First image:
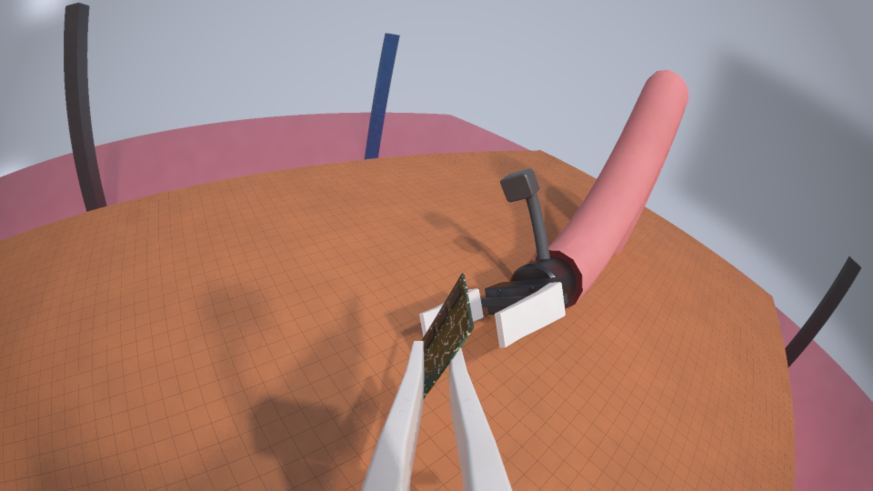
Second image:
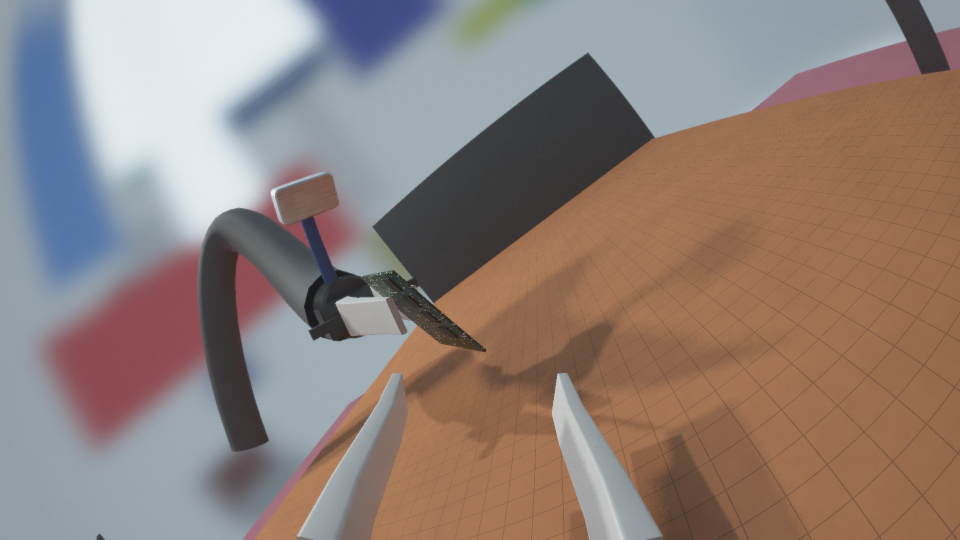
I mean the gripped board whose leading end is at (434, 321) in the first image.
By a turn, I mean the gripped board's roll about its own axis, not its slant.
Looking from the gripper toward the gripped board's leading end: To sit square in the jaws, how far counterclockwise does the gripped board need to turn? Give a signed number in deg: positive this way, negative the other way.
+27
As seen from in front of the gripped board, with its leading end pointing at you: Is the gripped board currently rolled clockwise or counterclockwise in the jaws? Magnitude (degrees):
Counterclockwise, 27°
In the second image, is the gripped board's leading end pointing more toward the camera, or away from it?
Toward
